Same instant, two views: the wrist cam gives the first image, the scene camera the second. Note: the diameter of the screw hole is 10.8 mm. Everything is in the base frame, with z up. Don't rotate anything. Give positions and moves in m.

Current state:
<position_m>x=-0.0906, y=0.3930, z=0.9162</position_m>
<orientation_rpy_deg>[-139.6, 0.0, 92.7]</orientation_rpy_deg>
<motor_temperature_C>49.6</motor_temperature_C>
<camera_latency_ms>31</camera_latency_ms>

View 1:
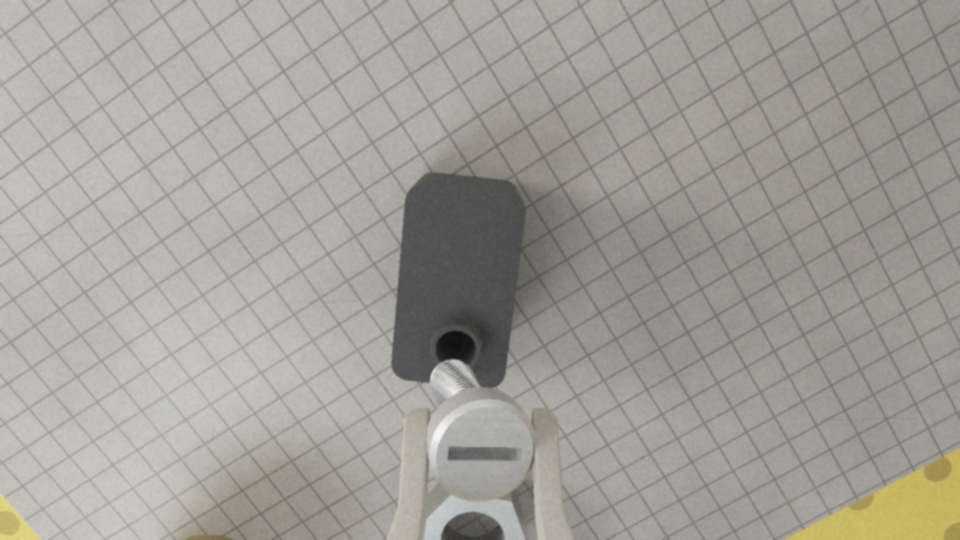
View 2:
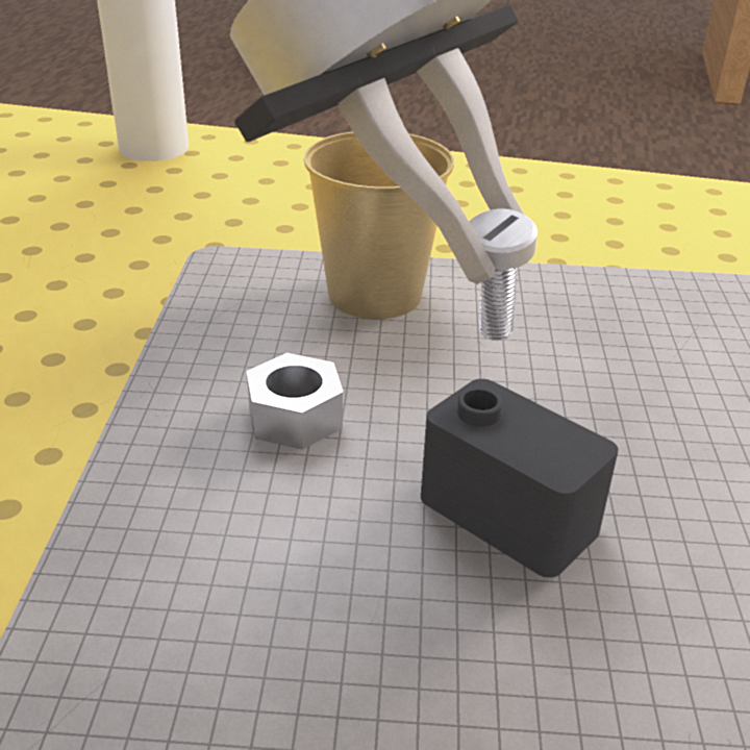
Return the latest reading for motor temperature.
49.6 C
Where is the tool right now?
x=-0.0906, y=0.3930, z=0.9162
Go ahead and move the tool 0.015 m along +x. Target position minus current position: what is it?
x=0.0150, y=0.0000, z=0.0000
